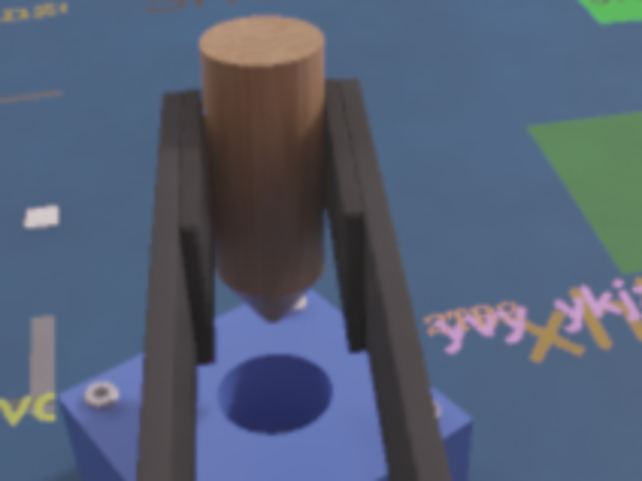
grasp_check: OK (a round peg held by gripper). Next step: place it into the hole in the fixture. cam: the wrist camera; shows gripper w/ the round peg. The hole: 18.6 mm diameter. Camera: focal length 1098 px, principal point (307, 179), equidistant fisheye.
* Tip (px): (272, 316)
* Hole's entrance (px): (274, 392)
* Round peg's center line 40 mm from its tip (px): (263, 82)
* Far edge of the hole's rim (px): (271, 353)
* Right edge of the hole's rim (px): (332, 387)
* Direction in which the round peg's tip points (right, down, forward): [0.02, 0.86, 0.51]
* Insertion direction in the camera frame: [0.04, 0.83, 0.55]
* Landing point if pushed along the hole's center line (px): (277, 375)
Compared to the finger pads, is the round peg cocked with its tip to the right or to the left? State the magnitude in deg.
Left, 2 deg
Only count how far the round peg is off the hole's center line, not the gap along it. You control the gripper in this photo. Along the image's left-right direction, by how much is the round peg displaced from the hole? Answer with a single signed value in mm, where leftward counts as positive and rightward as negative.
-1 mm
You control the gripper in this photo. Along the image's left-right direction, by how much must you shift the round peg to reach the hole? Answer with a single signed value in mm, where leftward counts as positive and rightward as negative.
+1 mm
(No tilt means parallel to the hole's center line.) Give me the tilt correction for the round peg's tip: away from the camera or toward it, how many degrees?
Away from the camera, 3°
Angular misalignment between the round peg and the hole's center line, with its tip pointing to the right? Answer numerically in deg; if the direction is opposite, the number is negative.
-2
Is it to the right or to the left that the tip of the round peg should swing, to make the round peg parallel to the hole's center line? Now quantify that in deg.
Right, 2 deg
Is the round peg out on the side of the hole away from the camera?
Yes
